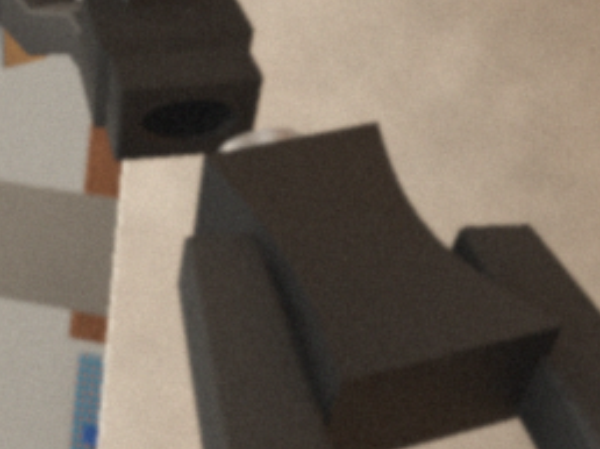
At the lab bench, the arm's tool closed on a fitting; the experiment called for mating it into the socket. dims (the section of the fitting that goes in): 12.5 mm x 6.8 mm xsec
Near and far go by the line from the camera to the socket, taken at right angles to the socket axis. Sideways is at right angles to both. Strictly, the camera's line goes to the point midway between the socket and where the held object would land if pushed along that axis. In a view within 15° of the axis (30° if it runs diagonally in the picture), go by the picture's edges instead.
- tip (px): (259, 148)
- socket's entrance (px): (188, 122)
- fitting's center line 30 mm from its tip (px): (421, 381)
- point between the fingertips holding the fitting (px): (350, 257)
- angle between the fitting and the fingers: 11.3 deg
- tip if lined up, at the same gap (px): (211, 182)
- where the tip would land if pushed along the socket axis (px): (230, 90)
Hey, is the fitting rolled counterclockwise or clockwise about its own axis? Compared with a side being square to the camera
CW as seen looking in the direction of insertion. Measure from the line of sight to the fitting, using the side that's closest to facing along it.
clockwise
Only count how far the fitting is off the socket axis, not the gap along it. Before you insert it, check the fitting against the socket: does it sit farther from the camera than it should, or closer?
Closer
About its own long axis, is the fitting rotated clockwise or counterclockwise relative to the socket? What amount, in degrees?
clockwise, 0.3 deg
